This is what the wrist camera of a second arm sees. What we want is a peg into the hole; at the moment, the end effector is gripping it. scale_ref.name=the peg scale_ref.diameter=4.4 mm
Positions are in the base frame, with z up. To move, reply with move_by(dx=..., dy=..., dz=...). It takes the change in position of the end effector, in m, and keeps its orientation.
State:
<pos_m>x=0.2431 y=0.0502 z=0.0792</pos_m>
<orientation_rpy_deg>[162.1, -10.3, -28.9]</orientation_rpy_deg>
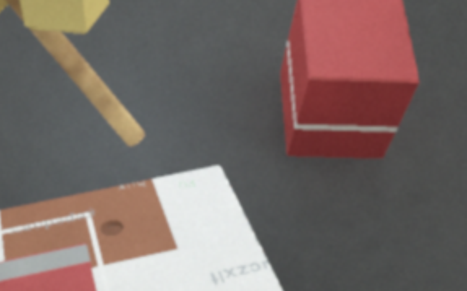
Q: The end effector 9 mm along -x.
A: move_by(dx=-0.0090, dy=0.0000, dz=0.0000)
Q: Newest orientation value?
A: [162.1, -10.3, -28.9]
